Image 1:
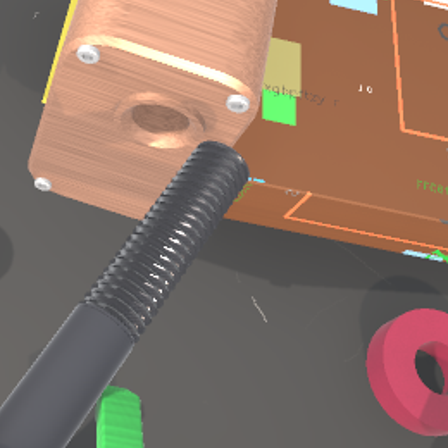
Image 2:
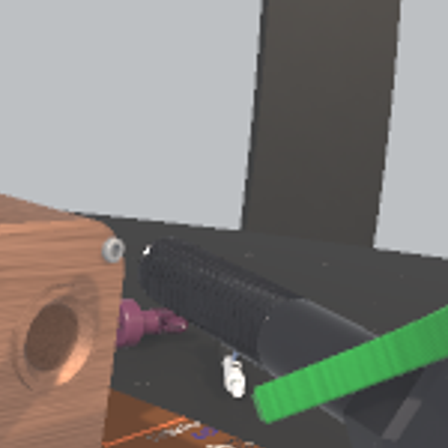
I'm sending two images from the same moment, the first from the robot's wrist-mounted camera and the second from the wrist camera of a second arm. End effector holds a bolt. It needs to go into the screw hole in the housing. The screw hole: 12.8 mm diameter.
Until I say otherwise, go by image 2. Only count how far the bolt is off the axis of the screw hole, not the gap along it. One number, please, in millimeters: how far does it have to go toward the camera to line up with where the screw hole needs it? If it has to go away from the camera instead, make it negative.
+5.8 mm
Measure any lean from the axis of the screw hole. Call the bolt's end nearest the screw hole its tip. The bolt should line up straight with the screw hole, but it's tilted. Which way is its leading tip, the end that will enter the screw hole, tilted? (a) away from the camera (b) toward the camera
a
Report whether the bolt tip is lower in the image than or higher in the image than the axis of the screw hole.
higher
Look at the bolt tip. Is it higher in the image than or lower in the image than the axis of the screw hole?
higher
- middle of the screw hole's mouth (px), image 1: [158, 127]
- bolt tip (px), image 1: [223, 162]
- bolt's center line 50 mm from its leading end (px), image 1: [73, 370]
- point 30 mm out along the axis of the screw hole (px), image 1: [127, 251]
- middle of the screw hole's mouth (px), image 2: [59, 341]
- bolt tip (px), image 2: [166, 268]
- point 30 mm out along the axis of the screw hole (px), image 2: [182, 394]
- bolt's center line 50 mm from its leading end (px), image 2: [327, 359]
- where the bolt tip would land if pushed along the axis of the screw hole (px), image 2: [115, 252]
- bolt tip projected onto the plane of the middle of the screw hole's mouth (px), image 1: [233, 107]
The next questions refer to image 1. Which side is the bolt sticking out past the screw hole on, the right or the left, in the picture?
right
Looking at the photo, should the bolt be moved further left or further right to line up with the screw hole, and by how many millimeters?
Further left, 14.3 mm
